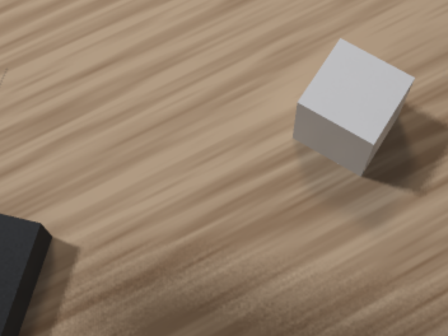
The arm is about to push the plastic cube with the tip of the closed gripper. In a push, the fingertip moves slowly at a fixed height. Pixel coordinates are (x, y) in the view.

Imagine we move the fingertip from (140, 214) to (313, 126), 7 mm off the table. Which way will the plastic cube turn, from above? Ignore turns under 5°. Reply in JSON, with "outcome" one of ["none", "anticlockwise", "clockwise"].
{"outcome": "clockwise"}
